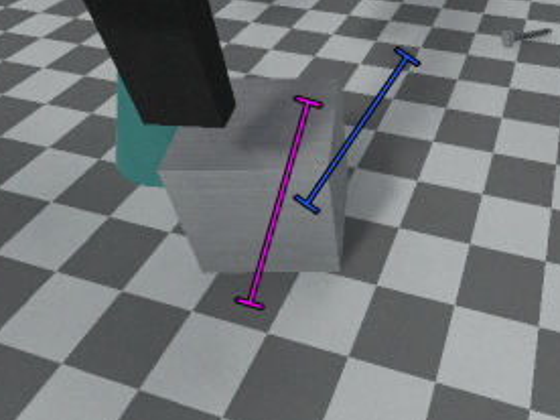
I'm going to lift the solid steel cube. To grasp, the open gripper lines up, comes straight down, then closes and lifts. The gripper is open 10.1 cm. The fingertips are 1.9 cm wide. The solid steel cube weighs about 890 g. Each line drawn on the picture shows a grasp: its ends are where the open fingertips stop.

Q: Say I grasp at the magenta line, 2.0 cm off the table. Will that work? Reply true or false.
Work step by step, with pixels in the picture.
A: Open fingertips: (249, 303) and (308, 101)
Way in: clear.
The fingers overlap it by 2.8 cm from their tips.
Width at the pads: 4.9 cm
Once gripped, the pads press on it head-on.
Weight: about 890 g
Center of mass: (271, 175), 0.4 cm horizontally from the middle of where it's gripped
The pads can hold that.
Answer: true
